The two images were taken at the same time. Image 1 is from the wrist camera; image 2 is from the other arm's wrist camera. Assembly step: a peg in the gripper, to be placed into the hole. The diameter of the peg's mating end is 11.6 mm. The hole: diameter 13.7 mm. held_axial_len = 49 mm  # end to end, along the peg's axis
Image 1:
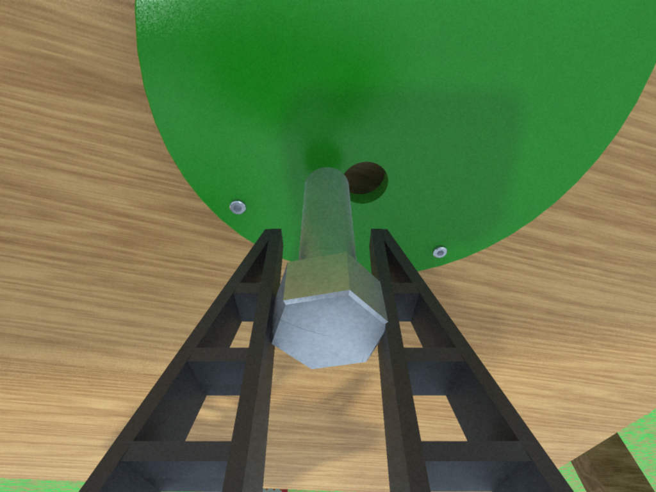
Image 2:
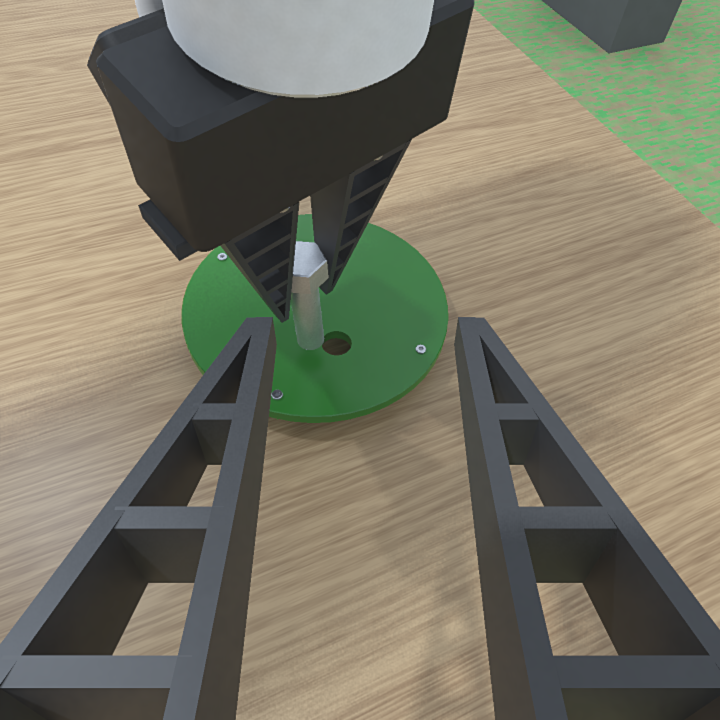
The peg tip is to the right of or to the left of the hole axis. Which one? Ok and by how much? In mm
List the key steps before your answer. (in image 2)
Tip at (310, 339), hole at (336, 343)
Gap along the axis ≈ 7.9 mm
Pushed straight in, it lands at (311, 350)
Its miss has a component of 25.4 px to the left
Scale that way ≈ 2.27 px/mm
Offset = 25.4 / 2.27 = 11.2 mm
Answer: 11.2 mm left
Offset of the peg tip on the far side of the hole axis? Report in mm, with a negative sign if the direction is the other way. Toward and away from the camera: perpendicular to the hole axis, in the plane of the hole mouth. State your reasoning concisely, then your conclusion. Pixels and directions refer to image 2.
Image 2: tip at (310, 339), hole at (336, 343)
Image 1: tip at (326, 187), hole at (364, 183)
Let g be the gap along the axis, d the offset away from image 2's camera, and s the offset to the right in image 2
s ≈ -11.2 mm
In image 2 it looks 1.3 mm out along the axis: 0.61 g + 0.79 d + 0.03 s = 1.3
In image 1 it looks -1.7 mm out along the axis: 0.52 g - 0.49 d + 0.7 s = -1.7
Solving: g = 8.0 mm, d = -4.1 mm
Answer: -4.1
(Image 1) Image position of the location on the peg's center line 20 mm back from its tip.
(327, 231)
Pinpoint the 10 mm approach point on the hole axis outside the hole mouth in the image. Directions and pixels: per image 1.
(369, 202)
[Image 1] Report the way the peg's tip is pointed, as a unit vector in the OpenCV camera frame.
[0.00, -0.62, 0.79]
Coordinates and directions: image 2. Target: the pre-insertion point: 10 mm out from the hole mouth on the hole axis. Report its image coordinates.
(336, 329)
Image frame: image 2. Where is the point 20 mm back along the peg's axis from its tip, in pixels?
(306, 309)
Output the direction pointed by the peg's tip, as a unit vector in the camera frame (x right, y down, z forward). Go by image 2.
[0.01, 0.59, 0.81]
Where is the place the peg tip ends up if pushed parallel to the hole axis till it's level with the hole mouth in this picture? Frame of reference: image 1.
(325, 172)
